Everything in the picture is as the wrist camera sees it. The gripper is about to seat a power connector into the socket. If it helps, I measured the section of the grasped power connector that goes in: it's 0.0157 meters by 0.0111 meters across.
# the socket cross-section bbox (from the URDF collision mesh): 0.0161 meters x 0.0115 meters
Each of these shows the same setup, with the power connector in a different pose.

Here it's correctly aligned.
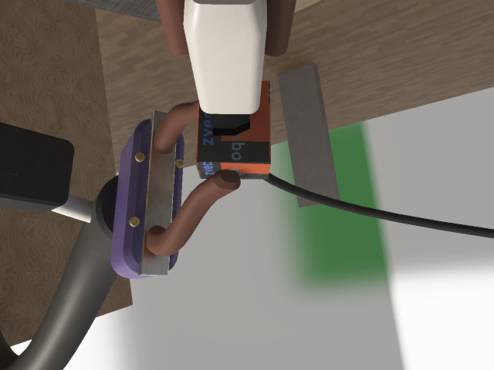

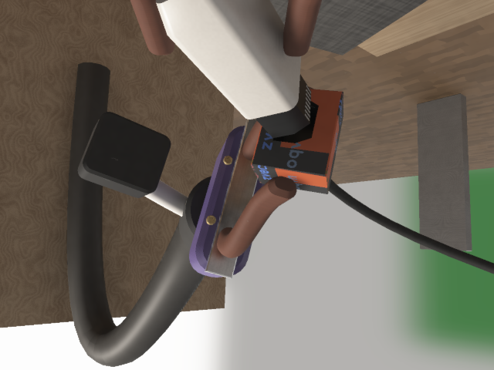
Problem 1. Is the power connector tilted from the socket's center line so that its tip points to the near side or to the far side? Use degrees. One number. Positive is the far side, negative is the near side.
-8
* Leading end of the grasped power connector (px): [292, 111]
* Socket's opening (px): [296, 119]
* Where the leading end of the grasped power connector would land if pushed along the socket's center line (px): [295, 124]
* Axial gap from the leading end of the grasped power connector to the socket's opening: 7.8 mm

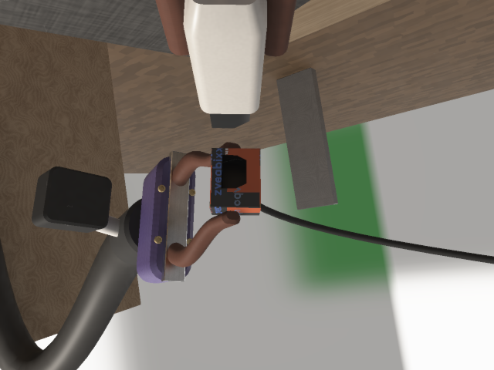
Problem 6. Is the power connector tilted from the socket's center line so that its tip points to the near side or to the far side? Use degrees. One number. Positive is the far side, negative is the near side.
0
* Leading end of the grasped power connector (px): [231, 104]
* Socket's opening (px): [234, 171]
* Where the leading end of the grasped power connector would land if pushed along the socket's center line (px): [234, 171]
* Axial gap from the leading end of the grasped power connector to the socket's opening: 64.3 mm

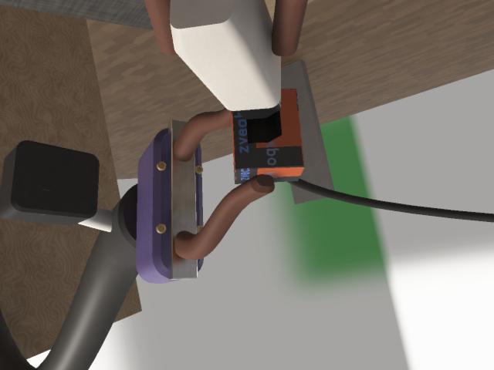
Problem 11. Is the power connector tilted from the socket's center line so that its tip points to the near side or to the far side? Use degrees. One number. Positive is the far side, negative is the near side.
9
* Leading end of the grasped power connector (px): [262, 93]
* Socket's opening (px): [263, 120]
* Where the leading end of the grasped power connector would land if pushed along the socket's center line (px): [260, 114]
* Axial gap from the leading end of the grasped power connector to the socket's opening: 14.0 mm

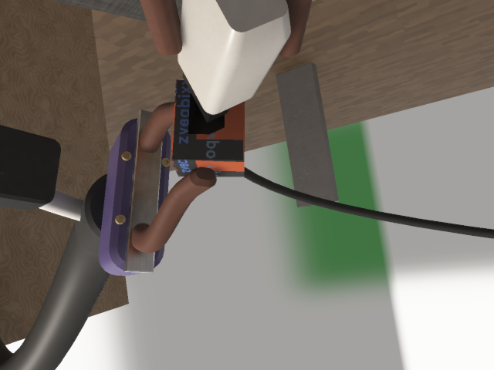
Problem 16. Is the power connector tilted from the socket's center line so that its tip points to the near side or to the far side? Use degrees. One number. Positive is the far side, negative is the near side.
10
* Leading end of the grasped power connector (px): [211, 92]
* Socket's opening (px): [207, 111]
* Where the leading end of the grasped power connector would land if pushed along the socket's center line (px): [212, 106]
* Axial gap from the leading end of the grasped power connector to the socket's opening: 8.4 mm

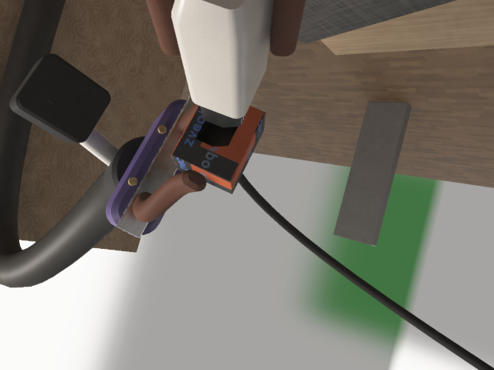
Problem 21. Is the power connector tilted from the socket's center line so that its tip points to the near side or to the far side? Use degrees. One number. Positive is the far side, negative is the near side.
-1
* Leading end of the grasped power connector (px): [230, 104]
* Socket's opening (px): [220, 125]
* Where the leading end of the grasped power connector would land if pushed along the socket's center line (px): [232, 130]
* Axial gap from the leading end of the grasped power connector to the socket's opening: 18.9 mm
